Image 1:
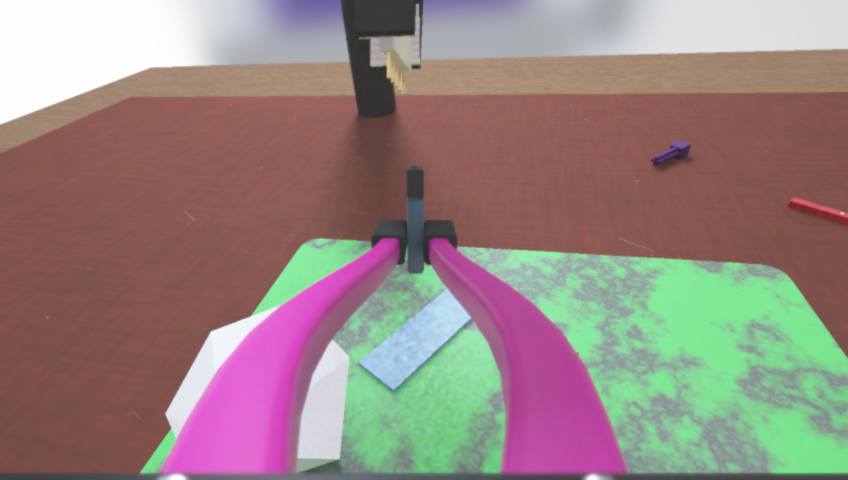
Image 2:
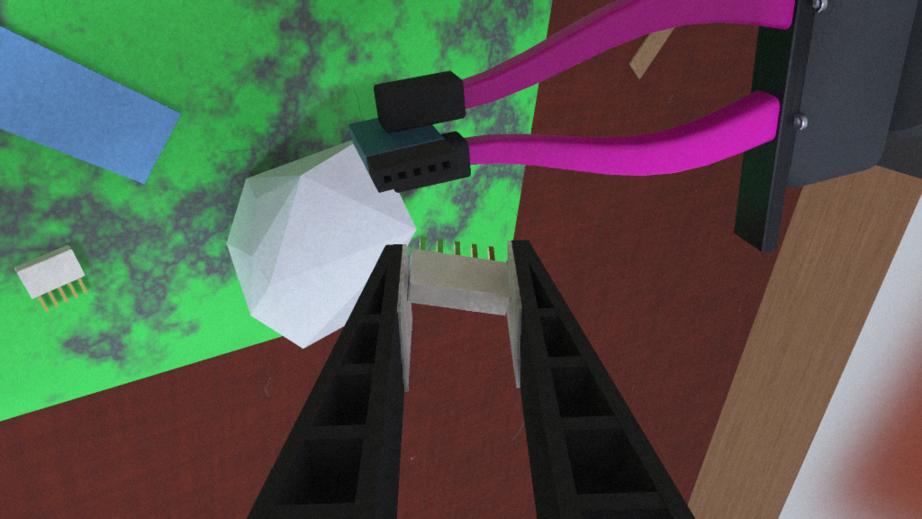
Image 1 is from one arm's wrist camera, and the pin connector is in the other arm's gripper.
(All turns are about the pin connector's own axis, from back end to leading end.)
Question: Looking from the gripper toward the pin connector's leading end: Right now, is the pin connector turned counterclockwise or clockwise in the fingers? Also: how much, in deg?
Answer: Clockwise, 12 deg

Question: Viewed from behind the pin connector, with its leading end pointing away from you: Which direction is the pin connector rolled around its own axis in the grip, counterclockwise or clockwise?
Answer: Clockwise

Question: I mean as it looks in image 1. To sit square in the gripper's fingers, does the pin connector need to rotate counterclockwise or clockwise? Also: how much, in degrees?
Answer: Clockwise, 12 deg
